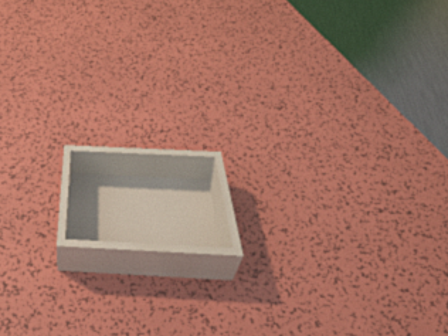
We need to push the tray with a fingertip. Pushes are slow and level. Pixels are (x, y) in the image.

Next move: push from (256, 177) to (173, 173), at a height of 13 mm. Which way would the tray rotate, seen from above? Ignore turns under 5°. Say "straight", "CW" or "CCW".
CCW
